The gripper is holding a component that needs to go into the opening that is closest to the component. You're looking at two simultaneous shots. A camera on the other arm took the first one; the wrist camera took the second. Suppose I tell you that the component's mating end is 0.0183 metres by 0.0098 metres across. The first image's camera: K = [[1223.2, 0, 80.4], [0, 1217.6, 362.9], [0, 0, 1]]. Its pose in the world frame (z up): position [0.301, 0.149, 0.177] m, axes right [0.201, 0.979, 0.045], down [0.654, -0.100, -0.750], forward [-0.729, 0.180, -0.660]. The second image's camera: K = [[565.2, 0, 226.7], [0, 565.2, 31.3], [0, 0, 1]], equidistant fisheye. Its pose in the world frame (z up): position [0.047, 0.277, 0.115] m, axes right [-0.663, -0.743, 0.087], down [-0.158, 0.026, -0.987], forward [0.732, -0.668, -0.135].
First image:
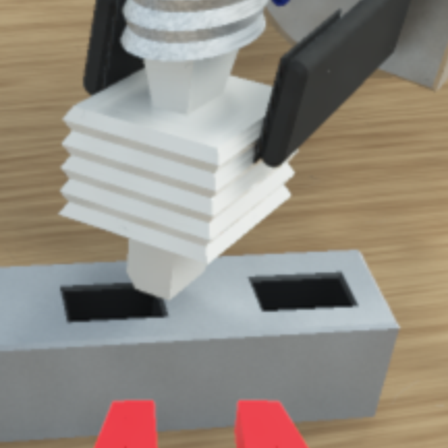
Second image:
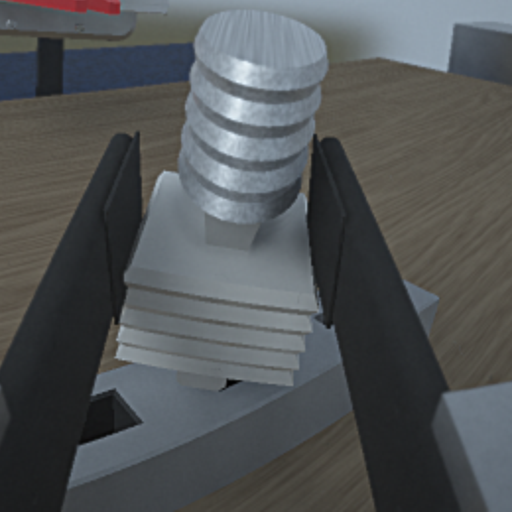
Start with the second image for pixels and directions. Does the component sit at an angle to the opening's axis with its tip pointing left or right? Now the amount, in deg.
left, 4 deg
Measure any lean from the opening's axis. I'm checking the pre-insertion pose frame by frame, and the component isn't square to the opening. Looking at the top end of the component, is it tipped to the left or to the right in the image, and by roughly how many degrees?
To the right, about 4°
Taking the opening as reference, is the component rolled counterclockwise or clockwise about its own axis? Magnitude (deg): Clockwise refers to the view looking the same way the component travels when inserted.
counterclockwise, 49 deg
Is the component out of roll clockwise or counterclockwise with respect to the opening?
counterclockwise
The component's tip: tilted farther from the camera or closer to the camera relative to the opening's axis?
farther
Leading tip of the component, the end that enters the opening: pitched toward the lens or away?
Away
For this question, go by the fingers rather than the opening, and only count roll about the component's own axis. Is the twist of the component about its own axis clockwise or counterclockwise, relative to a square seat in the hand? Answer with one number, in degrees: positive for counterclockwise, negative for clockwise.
-3
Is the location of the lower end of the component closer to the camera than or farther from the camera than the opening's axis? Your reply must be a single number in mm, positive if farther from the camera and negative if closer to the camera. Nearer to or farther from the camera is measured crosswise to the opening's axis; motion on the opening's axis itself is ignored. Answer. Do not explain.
-7.7
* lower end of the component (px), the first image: [170, 280]
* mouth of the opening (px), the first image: [113, 301]
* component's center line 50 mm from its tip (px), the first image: [194, 34]
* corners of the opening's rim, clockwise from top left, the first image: [64, 288], [154, 283], [164, 314], [70, 319]
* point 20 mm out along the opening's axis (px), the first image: [120, 218]
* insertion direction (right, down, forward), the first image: [-0.04, 0.75, 0.66]
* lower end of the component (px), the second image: [202, 364]
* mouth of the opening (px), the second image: [239, 360]
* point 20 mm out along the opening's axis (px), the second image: [248, 292]
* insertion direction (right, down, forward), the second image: [-0.09, 0.99, 0.13]
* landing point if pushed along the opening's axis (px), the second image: [200, 378]
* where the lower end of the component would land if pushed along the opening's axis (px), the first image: [167, 297]
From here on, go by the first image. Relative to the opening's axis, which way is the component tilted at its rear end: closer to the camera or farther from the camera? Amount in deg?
farther, 8 deg
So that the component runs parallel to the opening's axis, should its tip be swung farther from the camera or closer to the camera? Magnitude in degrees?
farther, 8 deg
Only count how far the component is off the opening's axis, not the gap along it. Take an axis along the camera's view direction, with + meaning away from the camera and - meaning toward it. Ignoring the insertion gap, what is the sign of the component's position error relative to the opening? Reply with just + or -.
+
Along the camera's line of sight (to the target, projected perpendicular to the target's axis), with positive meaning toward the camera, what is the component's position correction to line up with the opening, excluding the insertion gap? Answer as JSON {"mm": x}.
{"mm": 3.0}
